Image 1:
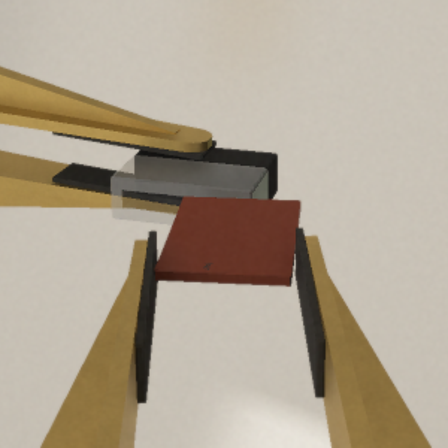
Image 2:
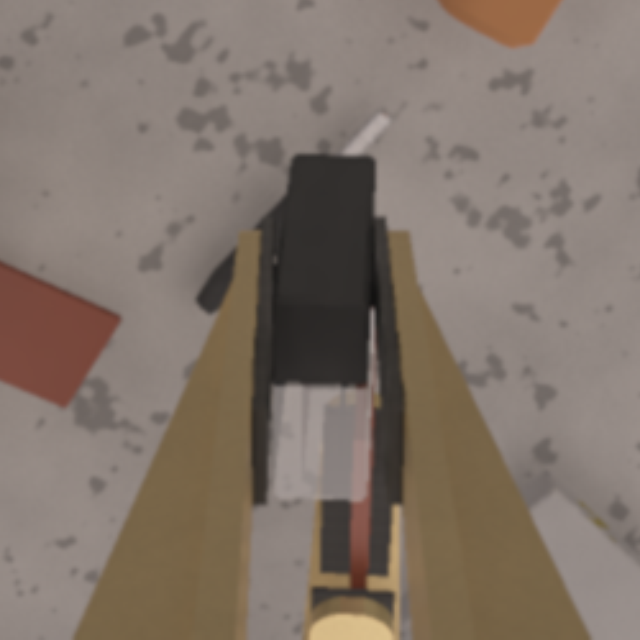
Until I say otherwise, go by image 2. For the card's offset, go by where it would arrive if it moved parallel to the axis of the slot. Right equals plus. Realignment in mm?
-4.5 mm
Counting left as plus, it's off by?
-4.5 mm
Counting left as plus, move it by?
4.5 mm
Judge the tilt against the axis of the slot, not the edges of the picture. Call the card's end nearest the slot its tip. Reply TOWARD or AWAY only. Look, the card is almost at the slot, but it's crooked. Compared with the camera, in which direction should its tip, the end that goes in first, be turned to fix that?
AWAY
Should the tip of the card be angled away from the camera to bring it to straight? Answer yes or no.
yes
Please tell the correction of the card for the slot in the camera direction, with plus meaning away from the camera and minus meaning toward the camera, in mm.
-14.7 mm
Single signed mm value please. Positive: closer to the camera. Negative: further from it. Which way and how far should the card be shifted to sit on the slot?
14.7
